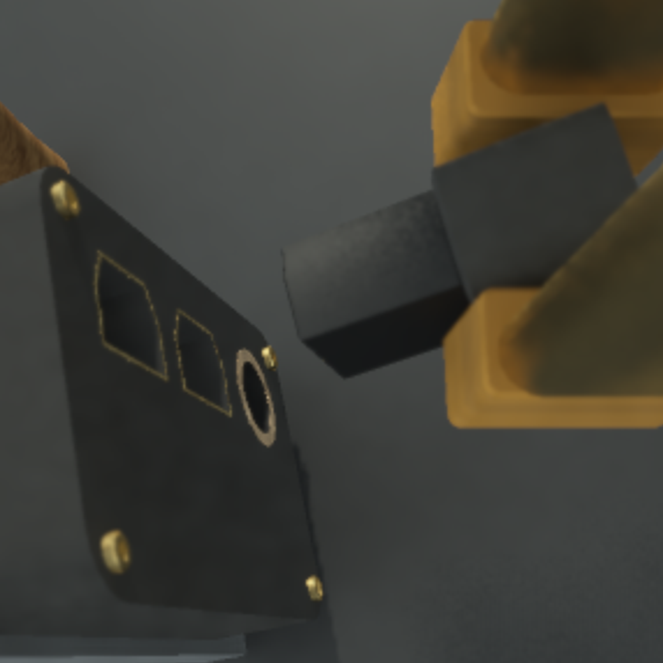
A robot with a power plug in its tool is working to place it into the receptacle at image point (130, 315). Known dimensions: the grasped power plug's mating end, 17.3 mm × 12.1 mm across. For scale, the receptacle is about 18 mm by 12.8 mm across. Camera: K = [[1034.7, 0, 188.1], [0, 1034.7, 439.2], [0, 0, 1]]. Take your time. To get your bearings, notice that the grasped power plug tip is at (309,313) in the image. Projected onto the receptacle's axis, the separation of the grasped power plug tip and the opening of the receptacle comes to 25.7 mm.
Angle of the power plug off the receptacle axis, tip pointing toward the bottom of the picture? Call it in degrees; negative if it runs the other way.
+2.4

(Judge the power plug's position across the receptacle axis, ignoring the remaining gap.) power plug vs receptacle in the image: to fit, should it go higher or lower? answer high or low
high

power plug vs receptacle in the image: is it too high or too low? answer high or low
low

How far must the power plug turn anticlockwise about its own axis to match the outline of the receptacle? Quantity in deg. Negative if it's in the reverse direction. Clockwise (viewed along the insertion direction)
0.0

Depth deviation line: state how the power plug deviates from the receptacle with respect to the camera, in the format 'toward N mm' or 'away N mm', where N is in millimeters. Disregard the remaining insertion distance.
toward 11.8 mm

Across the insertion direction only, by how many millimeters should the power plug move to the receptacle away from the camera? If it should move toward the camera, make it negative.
+11.8 mm

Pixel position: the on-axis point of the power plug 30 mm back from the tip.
(579,216)

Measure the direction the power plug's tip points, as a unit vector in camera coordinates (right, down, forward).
[-0.89, 0.29, 0.34]

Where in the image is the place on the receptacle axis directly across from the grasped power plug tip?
(313,255)

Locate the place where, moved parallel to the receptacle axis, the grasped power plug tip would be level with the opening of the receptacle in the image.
(111,374)

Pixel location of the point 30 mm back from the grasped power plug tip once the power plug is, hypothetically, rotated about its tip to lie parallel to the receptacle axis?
(582,228)
